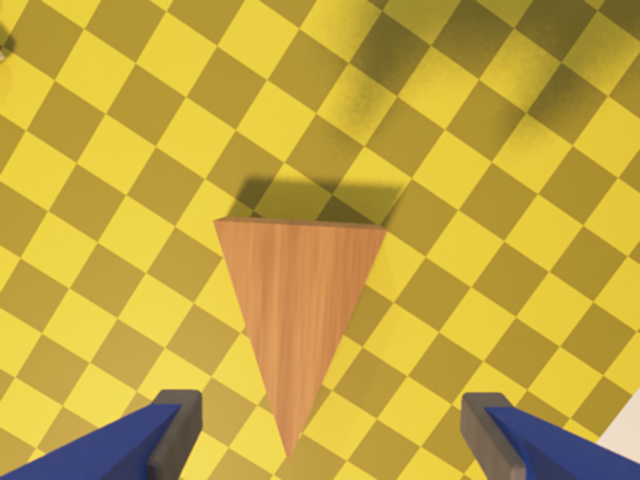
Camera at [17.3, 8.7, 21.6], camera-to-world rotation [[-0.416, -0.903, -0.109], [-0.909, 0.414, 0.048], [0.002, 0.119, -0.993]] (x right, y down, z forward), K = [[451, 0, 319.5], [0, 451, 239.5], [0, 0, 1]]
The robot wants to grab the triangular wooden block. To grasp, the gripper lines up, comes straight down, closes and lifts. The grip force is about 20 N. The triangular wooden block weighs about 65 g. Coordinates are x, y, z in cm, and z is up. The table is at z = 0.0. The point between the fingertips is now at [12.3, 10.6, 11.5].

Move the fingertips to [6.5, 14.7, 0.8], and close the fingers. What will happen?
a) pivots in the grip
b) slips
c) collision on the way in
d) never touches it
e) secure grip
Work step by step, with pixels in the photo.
Open fingertips: [236, 438] and [360, 439]
Their height above the table: 0.8 cm
Way in: clear.
The fingers overlap it by 2.0 cm from their tips.
Width at the pads: 0.1 cm
Once gripped, the pads press on it about 20° from head-on.
Weight: about 65 g
Center of mass: [297, 299], 6.9 cm horizontally from the middle of where it's gripped
The pads can hold that.
Answer: e

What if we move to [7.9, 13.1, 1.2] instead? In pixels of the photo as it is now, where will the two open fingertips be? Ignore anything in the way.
[252, 406] and [381, 407]

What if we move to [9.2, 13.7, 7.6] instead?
[192, 469] and [374, 471]

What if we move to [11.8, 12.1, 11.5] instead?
[159, 452] and [413, 455]

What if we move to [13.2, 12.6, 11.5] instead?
[112, 412] and [369, 414]

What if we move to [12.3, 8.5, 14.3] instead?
[269, 444] and [621, 447]

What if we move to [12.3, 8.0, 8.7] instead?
[307, 328] and [514, 331]

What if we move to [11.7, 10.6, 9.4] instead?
[231, 394] and [446, 396]

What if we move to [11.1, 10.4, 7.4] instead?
[258, 379] and [443, 380]
